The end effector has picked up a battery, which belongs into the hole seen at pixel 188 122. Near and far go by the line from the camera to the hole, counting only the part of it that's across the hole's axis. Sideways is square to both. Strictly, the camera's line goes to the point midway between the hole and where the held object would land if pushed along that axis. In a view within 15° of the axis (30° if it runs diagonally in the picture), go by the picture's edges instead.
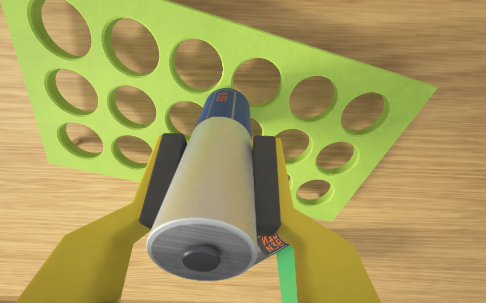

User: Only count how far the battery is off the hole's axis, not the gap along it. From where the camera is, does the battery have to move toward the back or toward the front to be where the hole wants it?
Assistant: back

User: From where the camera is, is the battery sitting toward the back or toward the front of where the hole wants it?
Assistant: front

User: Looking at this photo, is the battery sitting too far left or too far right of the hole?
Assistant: It's sitting too far right.

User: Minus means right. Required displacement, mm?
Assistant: 14.6 mm

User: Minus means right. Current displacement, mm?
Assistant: -14.6 mm
